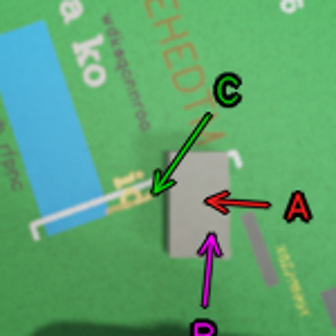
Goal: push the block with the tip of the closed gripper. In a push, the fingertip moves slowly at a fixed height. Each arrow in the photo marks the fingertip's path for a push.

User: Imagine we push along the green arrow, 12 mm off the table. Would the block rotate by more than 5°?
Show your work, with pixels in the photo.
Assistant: The push goes from (208, 115) to (155, 191).
In the photo, it goes mostly down.
The center of mass is at (196, 201).
The push's line passes left of the center of mass.
Pushing down, left of the center of mass, turns it counterclockwise.
Answer: Yes
